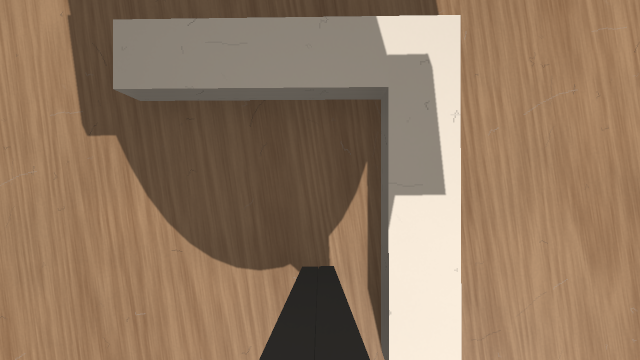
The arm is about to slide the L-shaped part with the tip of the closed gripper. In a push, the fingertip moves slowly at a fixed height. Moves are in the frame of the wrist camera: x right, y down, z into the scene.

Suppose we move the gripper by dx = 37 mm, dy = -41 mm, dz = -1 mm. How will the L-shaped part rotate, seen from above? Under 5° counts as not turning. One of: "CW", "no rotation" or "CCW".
CCW
